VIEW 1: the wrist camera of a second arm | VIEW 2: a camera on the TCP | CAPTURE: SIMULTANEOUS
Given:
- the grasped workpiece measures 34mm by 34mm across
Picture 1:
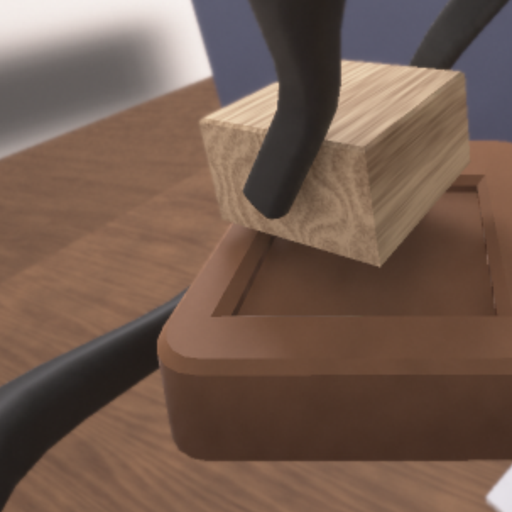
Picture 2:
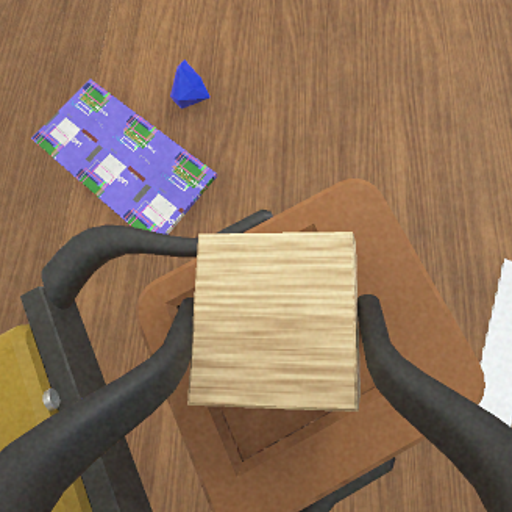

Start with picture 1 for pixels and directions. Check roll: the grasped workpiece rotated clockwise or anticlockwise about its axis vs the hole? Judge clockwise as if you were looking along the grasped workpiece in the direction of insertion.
Clockwise

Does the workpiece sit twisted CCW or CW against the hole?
It sits twisted 27° CW.

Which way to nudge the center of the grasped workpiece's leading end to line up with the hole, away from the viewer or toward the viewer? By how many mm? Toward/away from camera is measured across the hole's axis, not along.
Toward, 6.6 mm

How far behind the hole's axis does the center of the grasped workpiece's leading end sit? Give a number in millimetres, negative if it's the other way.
6.6

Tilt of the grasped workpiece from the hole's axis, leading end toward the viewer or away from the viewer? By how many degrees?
Away, 2°

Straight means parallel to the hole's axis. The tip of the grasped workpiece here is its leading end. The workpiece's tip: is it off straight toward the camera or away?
Away, by 2°.

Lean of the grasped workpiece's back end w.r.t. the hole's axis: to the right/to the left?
Left

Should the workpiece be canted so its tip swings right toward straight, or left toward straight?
Left

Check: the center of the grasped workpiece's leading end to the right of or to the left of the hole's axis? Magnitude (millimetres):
Left, 4.1 mm

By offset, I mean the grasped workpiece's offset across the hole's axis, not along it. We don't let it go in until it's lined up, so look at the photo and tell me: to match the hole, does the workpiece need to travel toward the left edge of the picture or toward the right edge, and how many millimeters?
Toward the right edge, 4.1 mm
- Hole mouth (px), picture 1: [377, 230]
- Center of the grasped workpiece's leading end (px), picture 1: [354, 191]
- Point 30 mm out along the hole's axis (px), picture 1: [372, 74]
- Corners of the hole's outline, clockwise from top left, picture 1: [296, 178], [477, 178], [498, 306], [229, 306]
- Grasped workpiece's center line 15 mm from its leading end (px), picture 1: [344, 120]
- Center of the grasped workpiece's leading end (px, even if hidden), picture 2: [288, 314]
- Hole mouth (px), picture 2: [277, 343]
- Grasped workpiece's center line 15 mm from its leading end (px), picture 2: [276, 315]
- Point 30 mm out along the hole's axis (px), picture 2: [260, 363]
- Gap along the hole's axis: 4.5 mm
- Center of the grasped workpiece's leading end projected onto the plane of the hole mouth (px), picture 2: [289, 313]
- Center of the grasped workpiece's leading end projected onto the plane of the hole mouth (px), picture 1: [355, 212]

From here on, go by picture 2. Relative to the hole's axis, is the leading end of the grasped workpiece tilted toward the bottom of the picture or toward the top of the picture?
Down

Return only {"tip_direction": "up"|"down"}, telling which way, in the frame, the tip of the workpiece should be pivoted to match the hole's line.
{"tip_direction": "up"}

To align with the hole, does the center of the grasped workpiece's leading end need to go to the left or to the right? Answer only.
Left

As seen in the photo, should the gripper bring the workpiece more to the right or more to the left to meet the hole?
It should bring it more to the left.
